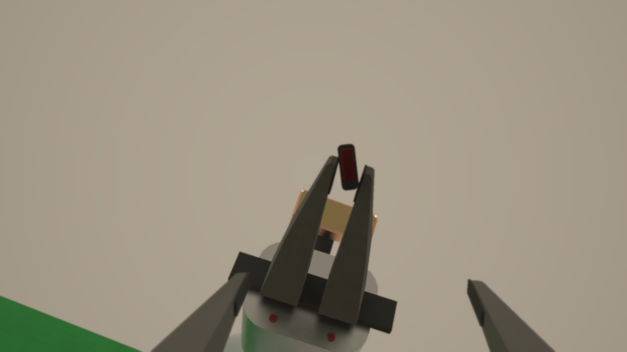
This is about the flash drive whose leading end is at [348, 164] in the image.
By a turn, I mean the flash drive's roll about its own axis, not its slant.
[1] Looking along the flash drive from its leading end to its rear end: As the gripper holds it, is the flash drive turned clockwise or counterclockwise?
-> Counterclockwise
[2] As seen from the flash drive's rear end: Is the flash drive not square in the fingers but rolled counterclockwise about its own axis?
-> No
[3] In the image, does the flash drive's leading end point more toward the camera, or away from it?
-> Toward
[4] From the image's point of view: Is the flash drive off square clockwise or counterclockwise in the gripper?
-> Counterclockwise
